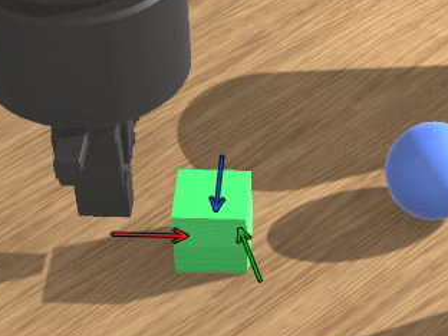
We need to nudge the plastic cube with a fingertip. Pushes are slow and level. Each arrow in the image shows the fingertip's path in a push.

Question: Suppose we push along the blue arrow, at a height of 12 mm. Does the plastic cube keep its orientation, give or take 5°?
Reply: Yes.
